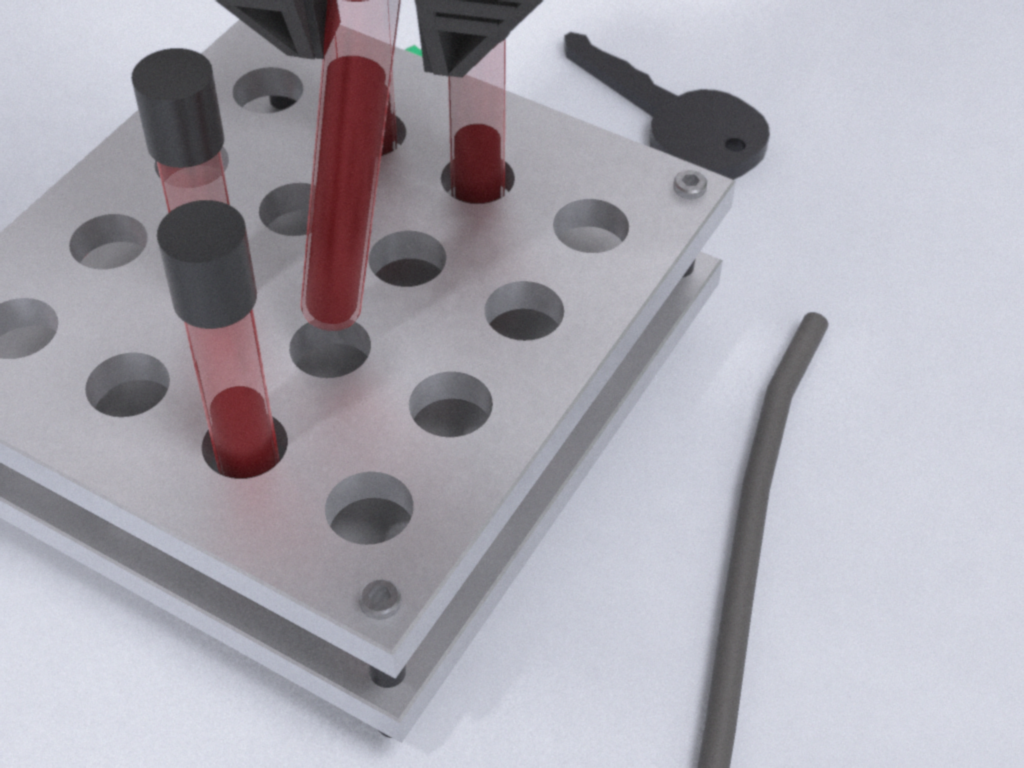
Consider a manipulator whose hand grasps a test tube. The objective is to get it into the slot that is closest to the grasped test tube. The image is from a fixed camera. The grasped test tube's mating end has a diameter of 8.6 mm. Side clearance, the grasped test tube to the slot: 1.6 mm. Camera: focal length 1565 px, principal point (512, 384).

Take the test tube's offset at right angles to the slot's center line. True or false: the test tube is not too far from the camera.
False
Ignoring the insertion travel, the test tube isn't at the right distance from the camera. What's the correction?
Bring it closer to the camera.
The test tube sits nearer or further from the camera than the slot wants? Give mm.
Further, 1.3 mm.
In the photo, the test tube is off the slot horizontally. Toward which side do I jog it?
The left side
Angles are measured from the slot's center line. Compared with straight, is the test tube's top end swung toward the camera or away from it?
The top end is swung away from the camera.
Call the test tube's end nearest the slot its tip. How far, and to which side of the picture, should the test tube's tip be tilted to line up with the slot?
9° to the right
